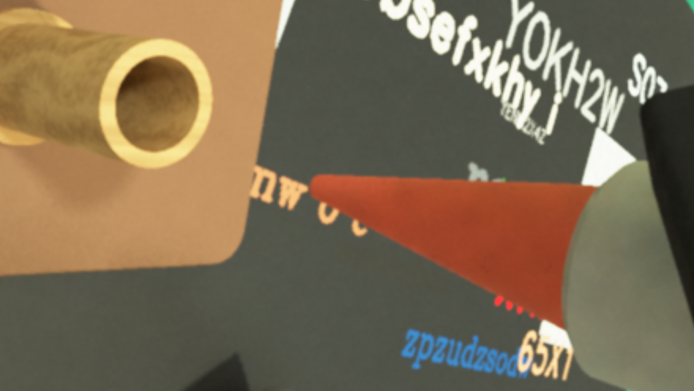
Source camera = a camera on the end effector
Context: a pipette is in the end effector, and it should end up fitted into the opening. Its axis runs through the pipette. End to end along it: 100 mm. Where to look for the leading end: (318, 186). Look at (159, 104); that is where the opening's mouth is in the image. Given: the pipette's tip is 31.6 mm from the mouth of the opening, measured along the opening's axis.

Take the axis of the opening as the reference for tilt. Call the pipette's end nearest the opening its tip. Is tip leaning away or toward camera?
away

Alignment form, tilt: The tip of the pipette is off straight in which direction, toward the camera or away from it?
The tip is off straight by 3.2° away from the camera.

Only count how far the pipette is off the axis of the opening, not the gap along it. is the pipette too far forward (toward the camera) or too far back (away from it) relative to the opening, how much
too far forward, 4 mm

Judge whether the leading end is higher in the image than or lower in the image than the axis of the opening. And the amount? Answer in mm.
5 mm lower

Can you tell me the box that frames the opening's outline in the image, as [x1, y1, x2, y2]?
[114, 55, 199, 152]

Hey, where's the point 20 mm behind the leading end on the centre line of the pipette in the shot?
(493, 233)

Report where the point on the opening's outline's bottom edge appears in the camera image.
(146, 152)

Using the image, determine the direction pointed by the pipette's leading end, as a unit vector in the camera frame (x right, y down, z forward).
[-0.76, -0.11, 0.64]

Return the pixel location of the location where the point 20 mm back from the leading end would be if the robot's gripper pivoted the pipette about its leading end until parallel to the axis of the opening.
(501, 233)

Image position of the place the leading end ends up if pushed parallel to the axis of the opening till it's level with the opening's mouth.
(122, 137)
